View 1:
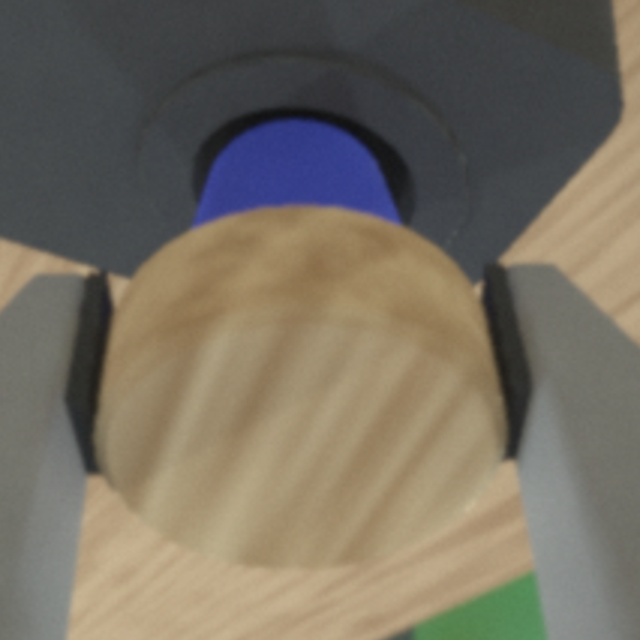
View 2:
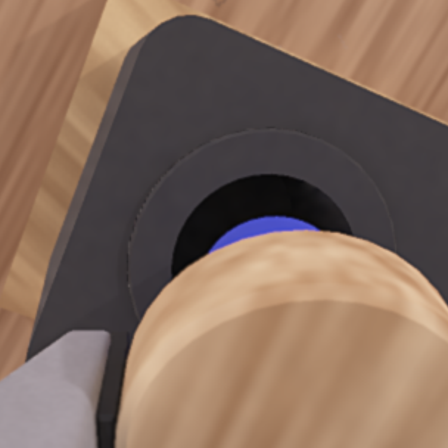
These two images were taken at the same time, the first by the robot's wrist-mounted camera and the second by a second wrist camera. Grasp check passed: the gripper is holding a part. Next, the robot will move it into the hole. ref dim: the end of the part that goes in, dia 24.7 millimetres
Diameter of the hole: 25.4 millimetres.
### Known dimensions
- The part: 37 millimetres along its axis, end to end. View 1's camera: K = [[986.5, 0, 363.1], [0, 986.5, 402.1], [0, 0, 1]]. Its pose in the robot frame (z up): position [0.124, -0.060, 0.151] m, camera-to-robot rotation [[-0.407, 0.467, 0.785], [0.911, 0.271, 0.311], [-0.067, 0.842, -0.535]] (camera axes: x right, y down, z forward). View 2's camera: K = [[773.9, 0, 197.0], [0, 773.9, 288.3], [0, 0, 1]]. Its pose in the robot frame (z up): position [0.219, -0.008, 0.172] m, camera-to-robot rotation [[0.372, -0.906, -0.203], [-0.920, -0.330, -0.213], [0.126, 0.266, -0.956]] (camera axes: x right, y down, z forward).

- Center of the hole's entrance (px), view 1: (303, 195)
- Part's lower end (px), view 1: (296, 197)
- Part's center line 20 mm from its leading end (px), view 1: (300, 323)
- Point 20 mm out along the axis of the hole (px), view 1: (283, 339)
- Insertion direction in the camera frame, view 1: [0.07, -0.84, 0.54]
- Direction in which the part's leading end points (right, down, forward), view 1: [-0.06, -0.74, 0.67]
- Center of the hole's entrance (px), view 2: (265, 268)
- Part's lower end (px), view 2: (272, 285)
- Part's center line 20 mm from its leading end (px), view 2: (288, 363)
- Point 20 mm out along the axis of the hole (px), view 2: (303, 312)
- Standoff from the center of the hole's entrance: 2 mm
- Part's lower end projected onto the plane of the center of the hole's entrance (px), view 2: (269, 281)
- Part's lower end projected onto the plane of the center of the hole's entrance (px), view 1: (298, 183)
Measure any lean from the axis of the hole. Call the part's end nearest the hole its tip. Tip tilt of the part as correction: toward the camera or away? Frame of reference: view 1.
As correction, the tip should be tilted 11° toward the camera.
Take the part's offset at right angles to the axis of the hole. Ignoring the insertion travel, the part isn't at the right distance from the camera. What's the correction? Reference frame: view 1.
Move it farther from the camera.
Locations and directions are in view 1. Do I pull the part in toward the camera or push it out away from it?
Push it out away from the camera, 2 mm.
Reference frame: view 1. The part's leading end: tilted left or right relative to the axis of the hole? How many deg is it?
6° left
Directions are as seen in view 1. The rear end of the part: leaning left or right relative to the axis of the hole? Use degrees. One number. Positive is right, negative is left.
6
